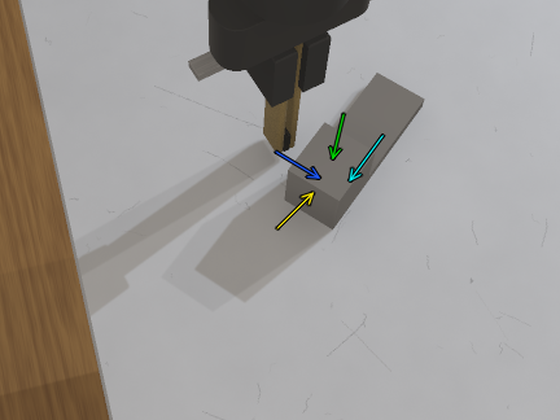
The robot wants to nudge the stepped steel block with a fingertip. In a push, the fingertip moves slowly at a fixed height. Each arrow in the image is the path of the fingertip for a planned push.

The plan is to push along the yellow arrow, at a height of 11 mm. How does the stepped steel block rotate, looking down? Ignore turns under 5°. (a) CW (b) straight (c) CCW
b
